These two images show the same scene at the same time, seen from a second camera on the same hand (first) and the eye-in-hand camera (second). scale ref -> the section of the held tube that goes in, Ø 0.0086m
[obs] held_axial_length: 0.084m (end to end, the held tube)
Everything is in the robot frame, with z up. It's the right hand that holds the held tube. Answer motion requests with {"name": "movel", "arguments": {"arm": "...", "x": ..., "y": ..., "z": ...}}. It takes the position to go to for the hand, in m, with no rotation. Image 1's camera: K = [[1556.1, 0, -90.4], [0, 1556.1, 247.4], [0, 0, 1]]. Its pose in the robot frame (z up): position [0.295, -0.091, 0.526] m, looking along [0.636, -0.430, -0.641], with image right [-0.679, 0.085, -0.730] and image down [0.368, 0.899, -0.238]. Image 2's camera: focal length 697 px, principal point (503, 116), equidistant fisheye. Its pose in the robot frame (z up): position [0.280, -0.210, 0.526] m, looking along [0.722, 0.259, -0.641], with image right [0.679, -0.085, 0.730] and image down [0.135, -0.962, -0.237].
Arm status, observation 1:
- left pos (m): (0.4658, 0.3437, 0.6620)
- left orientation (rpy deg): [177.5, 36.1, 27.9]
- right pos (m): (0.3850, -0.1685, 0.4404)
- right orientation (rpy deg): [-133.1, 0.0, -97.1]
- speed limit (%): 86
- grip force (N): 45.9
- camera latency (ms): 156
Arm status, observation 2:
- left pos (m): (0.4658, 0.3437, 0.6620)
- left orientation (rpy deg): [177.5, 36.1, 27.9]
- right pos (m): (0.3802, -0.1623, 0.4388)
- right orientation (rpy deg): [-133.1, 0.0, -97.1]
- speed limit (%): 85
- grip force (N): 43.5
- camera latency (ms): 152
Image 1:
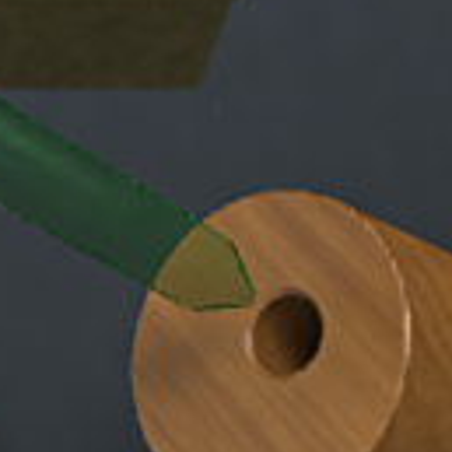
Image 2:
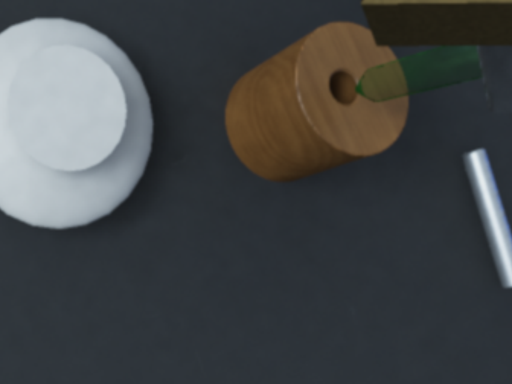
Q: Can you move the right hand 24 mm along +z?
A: {"name": "movel", "arguments": {"arm": "right", "x": 0.3802, "y": -0.1623, "z": 0.4628}}
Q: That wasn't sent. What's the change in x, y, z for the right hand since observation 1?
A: (-0.0048, 0.0062, -0.0016)
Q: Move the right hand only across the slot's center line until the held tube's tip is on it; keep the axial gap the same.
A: {"name": "movel", "arguments": {"arm": "right", "x": 0.3807, "y": -0.1597, "z": 0.4388}}
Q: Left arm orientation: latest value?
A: [177.5, 36.1, 27.9]
